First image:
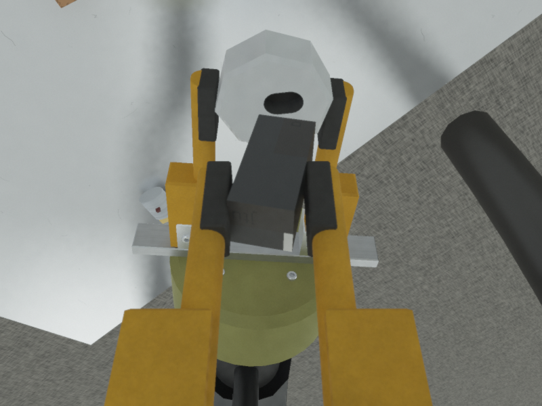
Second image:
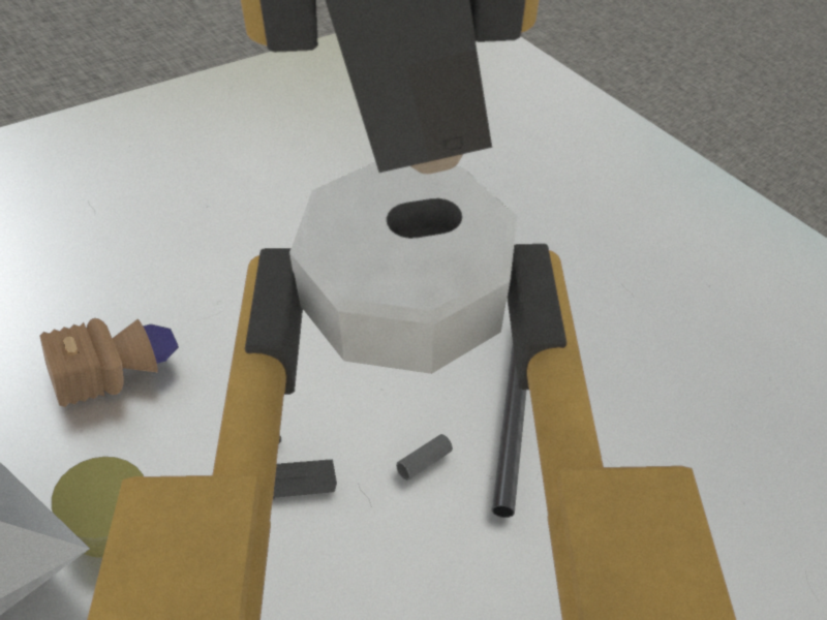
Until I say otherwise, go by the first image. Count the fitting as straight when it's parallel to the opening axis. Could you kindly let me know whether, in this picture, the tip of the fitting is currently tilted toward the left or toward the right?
The tip is tilted toward the right.
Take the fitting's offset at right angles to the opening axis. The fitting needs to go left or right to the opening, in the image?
Left
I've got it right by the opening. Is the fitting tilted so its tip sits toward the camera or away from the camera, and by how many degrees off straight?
Tip away from the camera, 3.1°
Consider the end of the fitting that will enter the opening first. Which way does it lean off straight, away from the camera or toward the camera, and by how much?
Away from the camera, 3.1°
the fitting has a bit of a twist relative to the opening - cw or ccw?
cw
